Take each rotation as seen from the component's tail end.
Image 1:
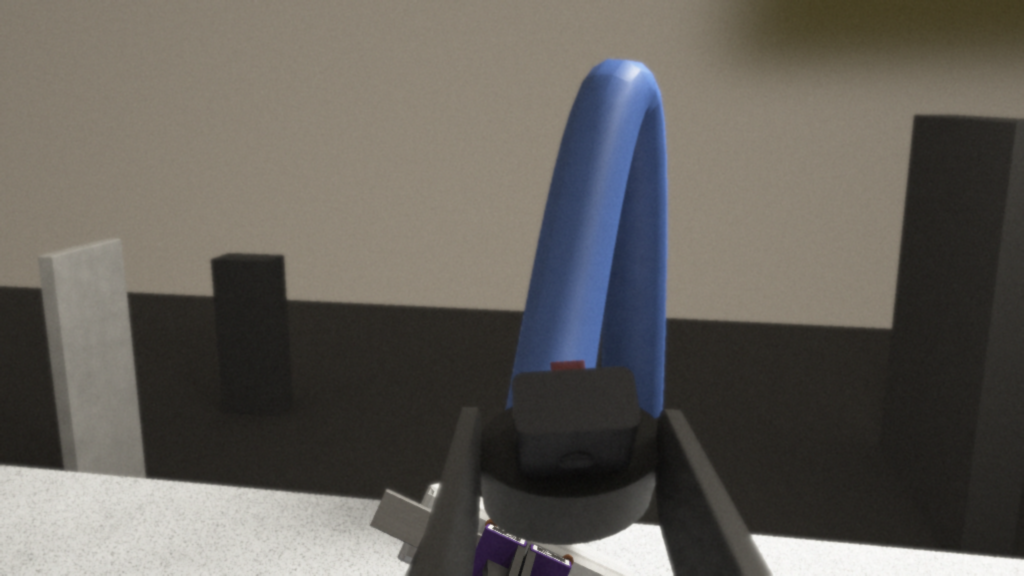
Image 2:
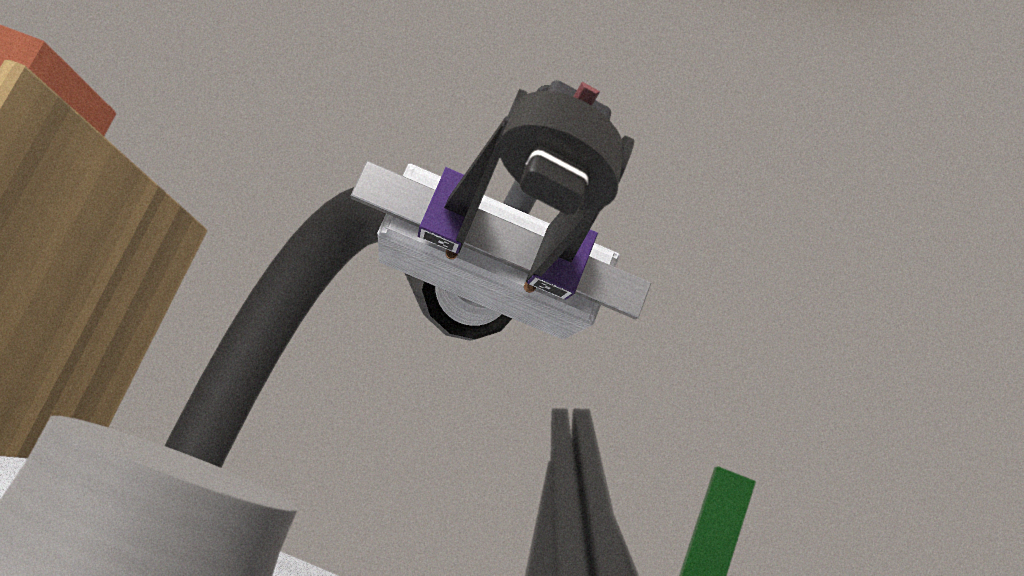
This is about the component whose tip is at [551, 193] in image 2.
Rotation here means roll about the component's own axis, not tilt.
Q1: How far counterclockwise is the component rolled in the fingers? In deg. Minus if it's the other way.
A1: +5
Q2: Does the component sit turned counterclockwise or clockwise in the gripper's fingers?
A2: Counterclockwise
